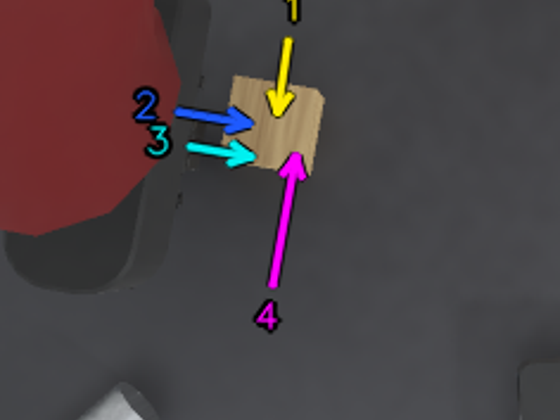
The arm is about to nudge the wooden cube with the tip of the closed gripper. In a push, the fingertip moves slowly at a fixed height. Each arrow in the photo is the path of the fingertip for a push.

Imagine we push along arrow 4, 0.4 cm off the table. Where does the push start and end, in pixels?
From (272, 285) to (295, 156)

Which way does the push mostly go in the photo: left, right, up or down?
up

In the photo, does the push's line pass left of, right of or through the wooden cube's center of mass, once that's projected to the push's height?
Right of it

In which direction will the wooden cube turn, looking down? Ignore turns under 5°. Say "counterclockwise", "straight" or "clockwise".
counterclockwise
